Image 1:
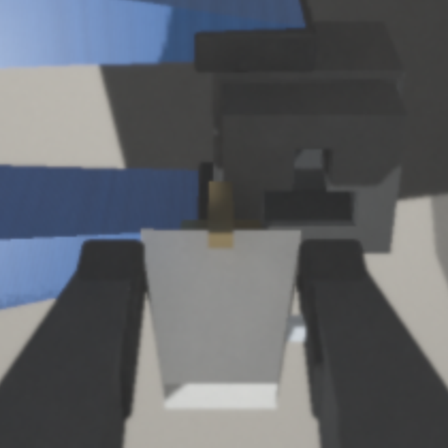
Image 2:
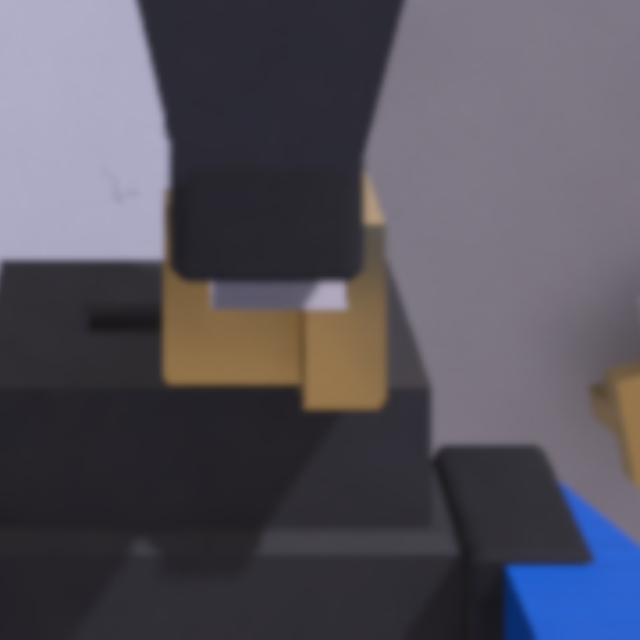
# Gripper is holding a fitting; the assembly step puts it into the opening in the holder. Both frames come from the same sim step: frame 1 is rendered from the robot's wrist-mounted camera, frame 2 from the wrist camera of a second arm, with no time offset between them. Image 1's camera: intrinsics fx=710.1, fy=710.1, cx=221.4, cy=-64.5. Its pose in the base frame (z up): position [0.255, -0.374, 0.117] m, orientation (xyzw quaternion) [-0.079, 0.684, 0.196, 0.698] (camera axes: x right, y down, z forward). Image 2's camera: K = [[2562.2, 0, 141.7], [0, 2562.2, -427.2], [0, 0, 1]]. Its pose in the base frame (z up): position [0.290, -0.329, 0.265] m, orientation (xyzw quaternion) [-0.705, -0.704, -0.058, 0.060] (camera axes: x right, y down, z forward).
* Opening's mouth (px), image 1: [310, 188]
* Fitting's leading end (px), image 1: [220, 211]
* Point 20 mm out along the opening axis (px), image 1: [330, 310]
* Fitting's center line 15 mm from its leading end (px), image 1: [220, 301]
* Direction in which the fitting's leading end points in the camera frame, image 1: [0.00, -0.38, 0.92]
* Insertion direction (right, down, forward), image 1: [0.00, -0.38, 0.92]
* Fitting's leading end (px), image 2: [268, 374]
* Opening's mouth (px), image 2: [198, 318]
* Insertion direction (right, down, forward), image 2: [0.00, 1.00, 0.01]
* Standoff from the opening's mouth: 1 mm
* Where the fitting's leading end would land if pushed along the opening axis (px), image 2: [268, 389]
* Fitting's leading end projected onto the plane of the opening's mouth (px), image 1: [220, 207]
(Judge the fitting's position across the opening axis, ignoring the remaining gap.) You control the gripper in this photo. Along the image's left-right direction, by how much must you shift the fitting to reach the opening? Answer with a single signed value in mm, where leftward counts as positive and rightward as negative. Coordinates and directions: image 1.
-13 mm
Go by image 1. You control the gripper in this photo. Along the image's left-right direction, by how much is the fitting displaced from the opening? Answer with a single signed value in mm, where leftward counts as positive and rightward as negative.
+13 mm
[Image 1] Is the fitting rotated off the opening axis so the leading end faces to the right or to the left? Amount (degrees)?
0.0°
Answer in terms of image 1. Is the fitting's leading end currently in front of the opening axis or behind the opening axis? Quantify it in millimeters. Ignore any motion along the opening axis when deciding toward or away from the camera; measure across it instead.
2 mm behind
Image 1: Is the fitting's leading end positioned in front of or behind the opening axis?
Behind
